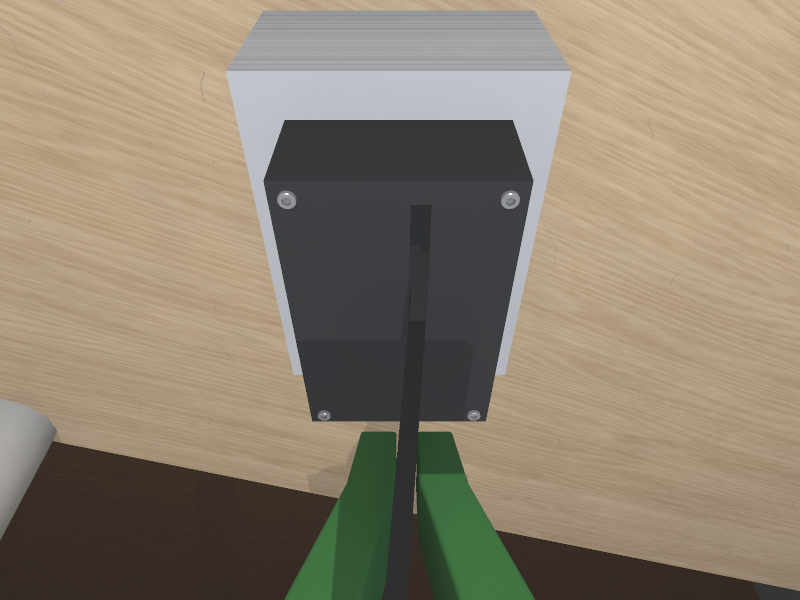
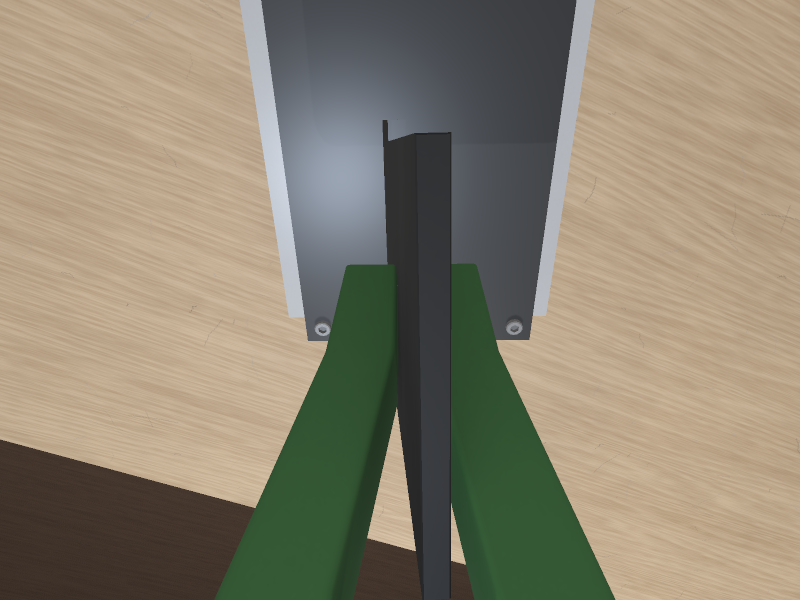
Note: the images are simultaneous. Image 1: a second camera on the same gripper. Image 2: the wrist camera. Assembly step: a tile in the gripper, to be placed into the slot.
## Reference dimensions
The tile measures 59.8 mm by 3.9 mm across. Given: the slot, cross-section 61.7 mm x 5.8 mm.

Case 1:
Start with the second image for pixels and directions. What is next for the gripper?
Swing the tile's back end 4° left and 17° away from the camera, pivoting on its leading end. Move the tile 2.5 mm toward the camera. Then push it straight in.
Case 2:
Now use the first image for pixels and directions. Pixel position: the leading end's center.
(420, 309)
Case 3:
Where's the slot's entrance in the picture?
(418, 288)
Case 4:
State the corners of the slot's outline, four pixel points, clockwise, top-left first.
(410, 205), (431, 205), (424, 352), (408, 352)
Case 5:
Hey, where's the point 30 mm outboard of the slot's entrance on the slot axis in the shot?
(421, 362)
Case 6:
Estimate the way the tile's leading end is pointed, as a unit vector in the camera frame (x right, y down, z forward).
[0.09, -0.87, 0.49]
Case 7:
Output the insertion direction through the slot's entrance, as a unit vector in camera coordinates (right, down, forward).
[0.00, -0.69, 0.72]
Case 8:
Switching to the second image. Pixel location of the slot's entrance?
(396, 231)
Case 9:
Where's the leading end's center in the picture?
(395, 259)
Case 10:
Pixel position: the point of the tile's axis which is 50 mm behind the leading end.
(411, 315)
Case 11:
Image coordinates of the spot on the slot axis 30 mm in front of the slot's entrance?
(393, 285)
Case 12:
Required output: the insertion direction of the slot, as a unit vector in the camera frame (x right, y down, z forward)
[0.01, -0.53, 0.85]
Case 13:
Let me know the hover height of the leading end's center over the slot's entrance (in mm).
12.1 mm
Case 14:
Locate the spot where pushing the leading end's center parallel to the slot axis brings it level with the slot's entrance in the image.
(396, 239)
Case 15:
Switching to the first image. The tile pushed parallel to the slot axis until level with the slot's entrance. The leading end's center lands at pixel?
(419, 282)
